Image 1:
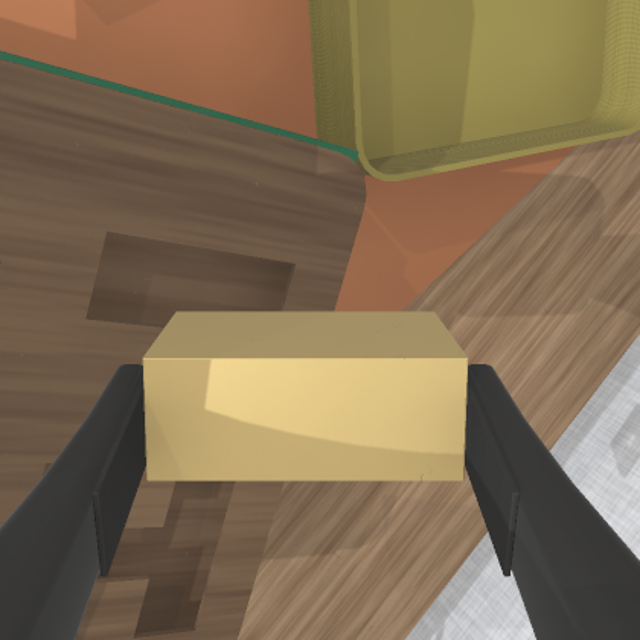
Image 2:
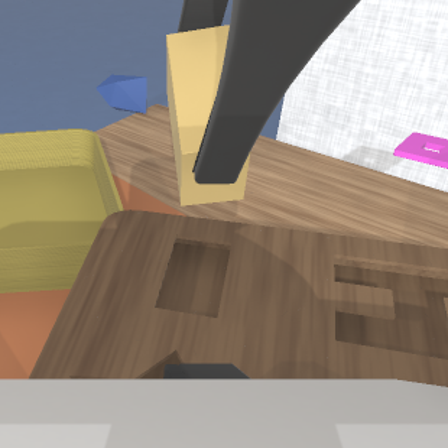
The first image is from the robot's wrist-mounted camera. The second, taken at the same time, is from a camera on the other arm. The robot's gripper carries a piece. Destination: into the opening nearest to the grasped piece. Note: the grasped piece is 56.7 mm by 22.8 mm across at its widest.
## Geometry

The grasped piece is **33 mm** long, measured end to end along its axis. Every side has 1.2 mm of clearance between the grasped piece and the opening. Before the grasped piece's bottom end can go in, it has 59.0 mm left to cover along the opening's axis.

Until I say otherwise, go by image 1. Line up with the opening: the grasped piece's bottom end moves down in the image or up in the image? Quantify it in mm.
2.4 mm down

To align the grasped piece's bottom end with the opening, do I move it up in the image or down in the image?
Down

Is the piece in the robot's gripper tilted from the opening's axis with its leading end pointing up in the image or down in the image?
Down

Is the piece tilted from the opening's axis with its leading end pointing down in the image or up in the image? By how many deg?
8° down

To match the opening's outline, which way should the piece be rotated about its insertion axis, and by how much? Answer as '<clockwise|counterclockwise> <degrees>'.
clockwise 16

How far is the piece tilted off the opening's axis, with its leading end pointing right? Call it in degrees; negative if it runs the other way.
26
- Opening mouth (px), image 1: x=197, y=289
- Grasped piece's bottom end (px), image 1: x=305, y=361
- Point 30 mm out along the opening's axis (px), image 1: x=234, y=327
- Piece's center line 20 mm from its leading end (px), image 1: x=305, y=394
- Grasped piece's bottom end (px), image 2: x=203, y=143
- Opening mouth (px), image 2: x=195, y=273
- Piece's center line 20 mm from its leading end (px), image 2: x=204, y=110
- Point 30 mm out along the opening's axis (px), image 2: x=203, y=214
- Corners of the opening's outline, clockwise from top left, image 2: x=176, y=234, x=231, y=242, x=217, y=318, x=154, y=307
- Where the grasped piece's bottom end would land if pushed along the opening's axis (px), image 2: x=187, y=265
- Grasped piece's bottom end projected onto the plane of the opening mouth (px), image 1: x=215, y=279
